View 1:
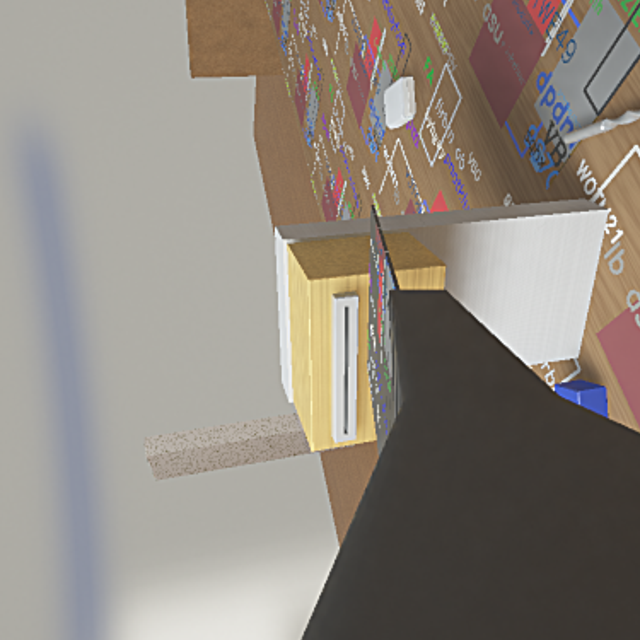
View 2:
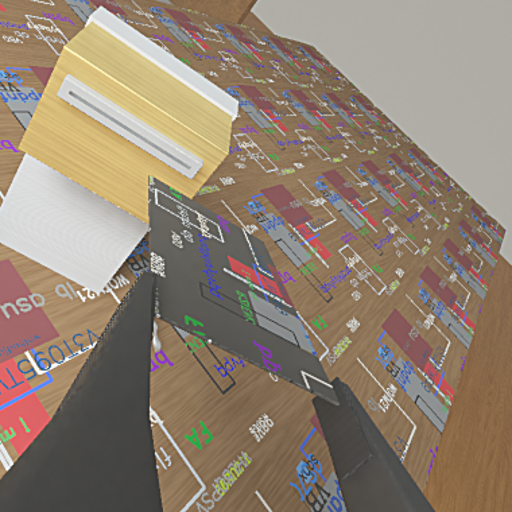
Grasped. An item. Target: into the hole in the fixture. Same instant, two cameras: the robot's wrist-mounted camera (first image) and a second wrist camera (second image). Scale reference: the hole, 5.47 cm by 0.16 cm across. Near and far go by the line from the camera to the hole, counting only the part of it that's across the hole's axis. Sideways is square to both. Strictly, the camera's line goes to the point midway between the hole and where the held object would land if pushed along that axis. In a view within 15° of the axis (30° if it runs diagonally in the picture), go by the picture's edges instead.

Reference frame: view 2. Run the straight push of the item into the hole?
Not yet. Tilt the item's back end 8° to the left and 13° further from the camera, pivoting on its tip. Shift the item 37 mm to the left and 15 mm nearer to the camera. Then guide it straight in.
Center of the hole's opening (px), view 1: (346, 373)
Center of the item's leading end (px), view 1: (370, 289)
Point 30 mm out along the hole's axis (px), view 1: (372, 422)
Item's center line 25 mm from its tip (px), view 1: (376, 322)
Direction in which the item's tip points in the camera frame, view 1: [0.01, -0.38, 0.92]
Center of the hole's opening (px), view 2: (131, 131)
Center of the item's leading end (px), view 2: (208, 210)
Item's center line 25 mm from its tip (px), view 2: (216, 239)
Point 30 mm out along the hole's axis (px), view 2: (113, 169)
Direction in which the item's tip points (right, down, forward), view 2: [-0.05, -0.46, 0.88]
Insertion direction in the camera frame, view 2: [0.14, -0.61, 0.78]
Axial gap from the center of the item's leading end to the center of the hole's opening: 15 mm
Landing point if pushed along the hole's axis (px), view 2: (211, 189)
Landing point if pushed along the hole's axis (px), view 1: (355, 271)

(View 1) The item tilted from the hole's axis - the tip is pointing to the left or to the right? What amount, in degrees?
11° right

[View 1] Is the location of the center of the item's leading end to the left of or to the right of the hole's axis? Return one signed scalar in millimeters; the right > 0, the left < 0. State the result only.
22

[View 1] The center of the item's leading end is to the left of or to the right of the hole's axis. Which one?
Right
